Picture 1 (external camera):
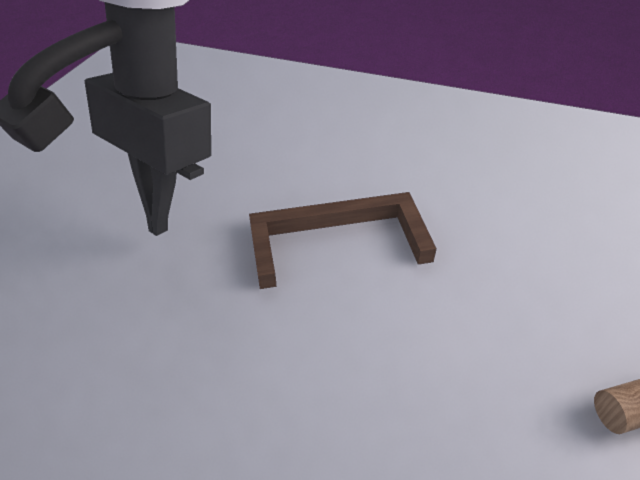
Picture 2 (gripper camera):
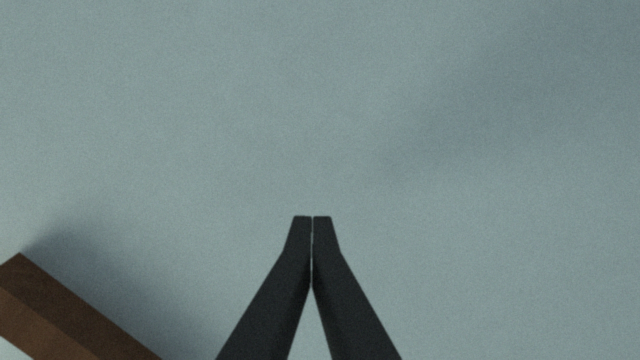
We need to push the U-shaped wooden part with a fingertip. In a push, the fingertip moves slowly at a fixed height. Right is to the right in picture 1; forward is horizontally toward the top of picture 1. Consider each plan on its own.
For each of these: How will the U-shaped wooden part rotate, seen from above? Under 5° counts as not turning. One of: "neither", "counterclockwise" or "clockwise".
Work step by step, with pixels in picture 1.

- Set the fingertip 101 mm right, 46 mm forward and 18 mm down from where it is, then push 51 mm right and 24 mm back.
Center of mass: (336, 226)
Path: (279, 209) to (333, 227)
Looking along the push, its line passes 1 mm left of the center of mass.
The fingertip meets that side 54° from head-on, so it slides along it, and the force ends up right of the center of mass.
That turns it counterclockwise.
Answer: counterclockwise

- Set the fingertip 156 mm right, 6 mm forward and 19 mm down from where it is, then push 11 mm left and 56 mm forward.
Center of mass: (336, 226)
Path: (338, 240) to (325, 198)
Looking along the push, its line passes 1 mm left of the center of mass.
That leaves almost no lever to turn it.
Answer: neither
